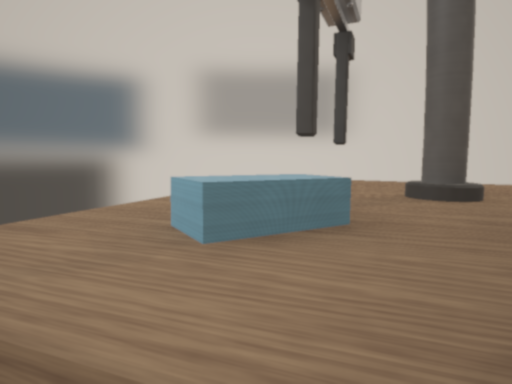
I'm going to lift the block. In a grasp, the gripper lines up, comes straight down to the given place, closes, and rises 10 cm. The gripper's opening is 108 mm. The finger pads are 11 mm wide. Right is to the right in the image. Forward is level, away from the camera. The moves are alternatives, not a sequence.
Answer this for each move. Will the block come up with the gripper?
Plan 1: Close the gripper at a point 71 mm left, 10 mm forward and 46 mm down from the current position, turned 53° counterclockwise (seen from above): No.
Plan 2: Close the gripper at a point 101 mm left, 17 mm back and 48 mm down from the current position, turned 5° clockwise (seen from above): No.
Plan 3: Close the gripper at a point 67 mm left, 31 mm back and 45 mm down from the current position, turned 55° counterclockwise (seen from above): Yes.
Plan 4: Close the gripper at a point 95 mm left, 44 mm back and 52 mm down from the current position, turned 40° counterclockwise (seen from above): Yes.
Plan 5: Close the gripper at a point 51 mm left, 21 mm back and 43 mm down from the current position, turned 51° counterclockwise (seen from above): Yes.
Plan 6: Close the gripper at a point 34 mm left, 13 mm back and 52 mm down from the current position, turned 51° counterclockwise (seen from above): Yes.
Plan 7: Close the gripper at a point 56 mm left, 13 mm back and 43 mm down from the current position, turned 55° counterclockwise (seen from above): Yes.
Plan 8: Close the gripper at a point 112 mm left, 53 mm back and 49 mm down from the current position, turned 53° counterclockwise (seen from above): No.
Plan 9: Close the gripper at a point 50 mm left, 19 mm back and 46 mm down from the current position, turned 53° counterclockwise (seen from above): Yes.
